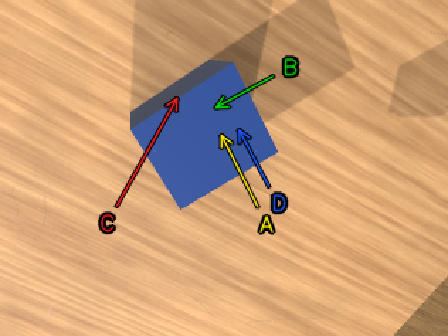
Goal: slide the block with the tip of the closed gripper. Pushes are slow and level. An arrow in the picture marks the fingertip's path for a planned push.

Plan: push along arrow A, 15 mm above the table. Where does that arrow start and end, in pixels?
From (257, 206) to (221, 135)

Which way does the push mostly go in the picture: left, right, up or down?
up

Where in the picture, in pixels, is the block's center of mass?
(195, 129)

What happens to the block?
It slides, and turns counterclockwise by about 15° (seen from above).
